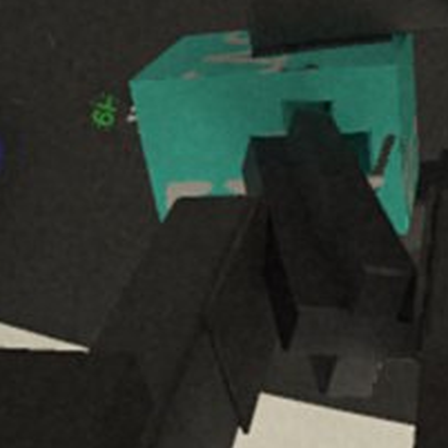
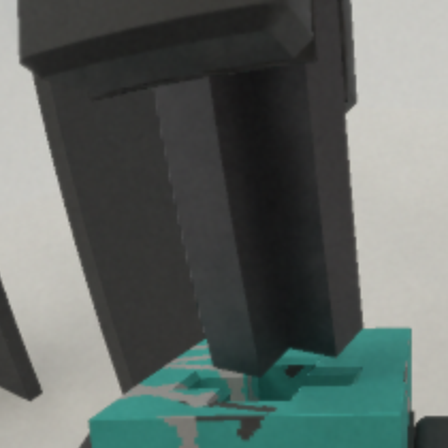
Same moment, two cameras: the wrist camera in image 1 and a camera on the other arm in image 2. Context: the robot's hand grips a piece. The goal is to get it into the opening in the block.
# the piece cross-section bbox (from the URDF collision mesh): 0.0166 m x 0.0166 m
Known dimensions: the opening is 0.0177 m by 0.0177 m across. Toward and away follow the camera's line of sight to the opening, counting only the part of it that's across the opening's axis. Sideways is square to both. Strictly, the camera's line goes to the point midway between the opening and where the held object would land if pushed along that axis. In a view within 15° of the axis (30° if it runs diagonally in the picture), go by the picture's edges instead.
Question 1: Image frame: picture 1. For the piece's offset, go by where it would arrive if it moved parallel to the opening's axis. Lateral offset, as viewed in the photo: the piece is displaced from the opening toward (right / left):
Left
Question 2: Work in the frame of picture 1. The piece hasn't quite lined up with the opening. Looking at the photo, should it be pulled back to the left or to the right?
It should be pulled back to the right.
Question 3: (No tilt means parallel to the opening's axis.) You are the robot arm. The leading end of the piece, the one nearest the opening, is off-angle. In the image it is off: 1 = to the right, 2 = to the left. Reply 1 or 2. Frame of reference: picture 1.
2
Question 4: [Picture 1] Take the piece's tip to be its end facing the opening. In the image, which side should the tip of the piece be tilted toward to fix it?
Right
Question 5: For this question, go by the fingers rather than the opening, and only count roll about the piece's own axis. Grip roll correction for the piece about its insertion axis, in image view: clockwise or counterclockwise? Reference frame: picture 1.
counterclockwise
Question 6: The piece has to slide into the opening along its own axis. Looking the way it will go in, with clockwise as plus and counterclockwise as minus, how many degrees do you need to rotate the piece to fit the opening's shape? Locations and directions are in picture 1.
-23°
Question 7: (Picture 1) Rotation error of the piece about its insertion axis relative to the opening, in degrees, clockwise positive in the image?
+23
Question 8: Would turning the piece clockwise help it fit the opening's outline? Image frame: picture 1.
No.
